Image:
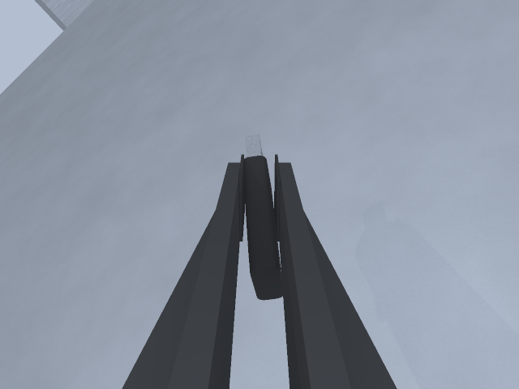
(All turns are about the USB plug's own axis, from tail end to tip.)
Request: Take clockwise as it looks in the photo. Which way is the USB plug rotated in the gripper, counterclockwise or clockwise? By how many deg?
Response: counterclockwise, 7°
